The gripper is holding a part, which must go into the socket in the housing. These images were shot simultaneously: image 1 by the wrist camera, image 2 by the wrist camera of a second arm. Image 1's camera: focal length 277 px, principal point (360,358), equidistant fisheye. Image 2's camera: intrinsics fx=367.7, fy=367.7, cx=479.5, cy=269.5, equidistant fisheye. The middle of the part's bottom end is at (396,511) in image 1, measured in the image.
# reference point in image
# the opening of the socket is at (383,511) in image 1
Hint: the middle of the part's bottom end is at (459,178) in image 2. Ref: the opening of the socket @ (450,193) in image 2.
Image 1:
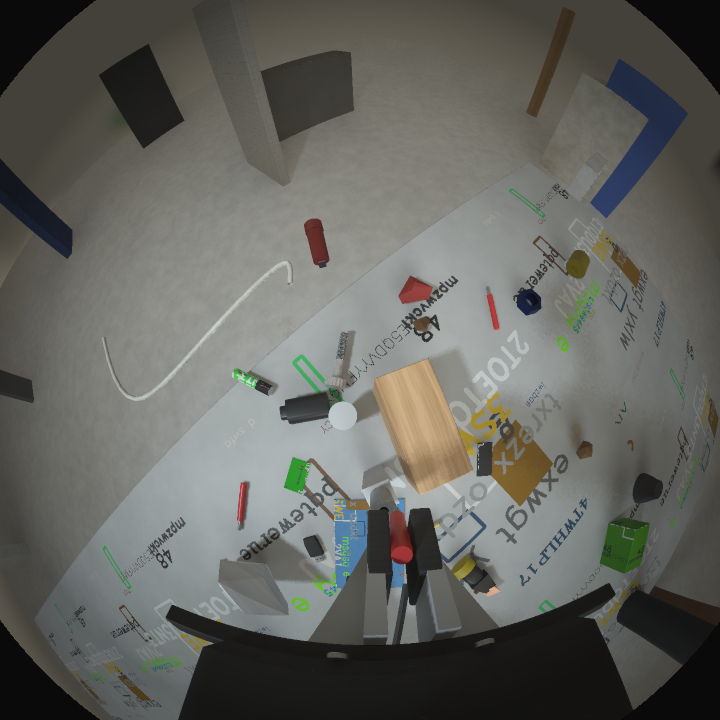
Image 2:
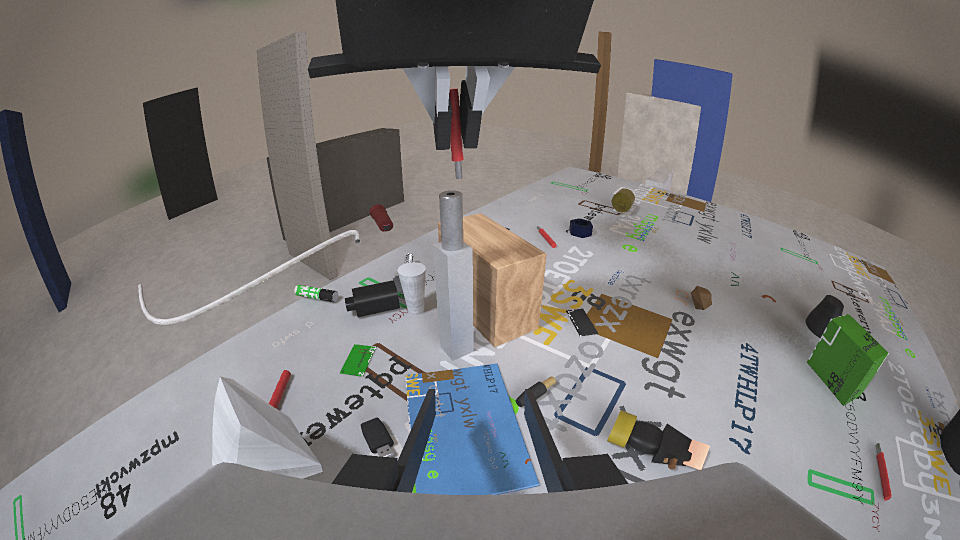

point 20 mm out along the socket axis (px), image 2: (449,159)
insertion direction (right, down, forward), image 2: [0.00, 0.86, 0.51]
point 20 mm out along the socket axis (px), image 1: (386,523)
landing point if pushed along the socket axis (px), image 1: (394,507)
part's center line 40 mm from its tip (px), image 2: (453,107)
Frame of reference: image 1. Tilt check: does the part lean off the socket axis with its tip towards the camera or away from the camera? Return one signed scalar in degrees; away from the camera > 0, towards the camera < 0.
1
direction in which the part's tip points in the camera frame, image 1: [0.09, 0.28, 0.96]
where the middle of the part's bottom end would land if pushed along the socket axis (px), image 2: (459,192)
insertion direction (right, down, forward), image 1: [0.02, 0.27, 0.96]
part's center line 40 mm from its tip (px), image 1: (400,543)
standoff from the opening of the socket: 8.3 mm
